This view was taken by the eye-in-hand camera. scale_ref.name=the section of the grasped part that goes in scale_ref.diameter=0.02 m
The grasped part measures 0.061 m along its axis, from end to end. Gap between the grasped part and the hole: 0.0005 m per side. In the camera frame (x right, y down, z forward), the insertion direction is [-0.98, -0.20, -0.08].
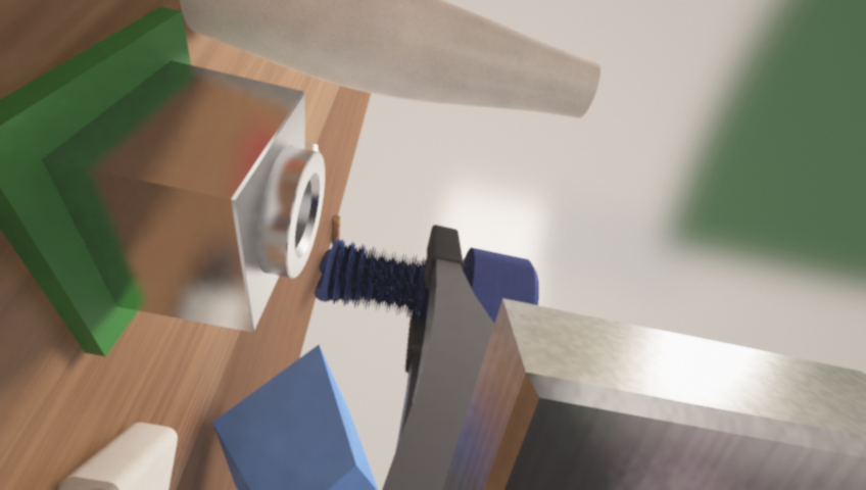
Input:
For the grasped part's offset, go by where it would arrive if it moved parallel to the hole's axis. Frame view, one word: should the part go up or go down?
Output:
up
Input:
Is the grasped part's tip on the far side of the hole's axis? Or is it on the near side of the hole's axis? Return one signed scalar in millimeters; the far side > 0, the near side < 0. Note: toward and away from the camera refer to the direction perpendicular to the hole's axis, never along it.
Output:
6.1
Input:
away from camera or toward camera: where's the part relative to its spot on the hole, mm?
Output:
away from camera, 6.1 mm
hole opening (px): [308, 215]
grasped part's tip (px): [329, 269]
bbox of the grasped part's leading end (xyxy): [321, 240, 337, 299]
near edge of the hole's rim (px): [300, 211]
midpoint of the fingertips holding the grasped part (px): [433, 278]
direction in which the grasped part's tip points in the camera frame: [-0.98, -0.20, -0.08]
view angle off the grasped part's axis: 82.2 degrees
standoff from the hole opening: 8.3 mm
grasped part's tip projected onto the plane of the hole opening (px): [301, 264]
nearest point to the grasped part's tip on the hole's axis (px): [337, 221]
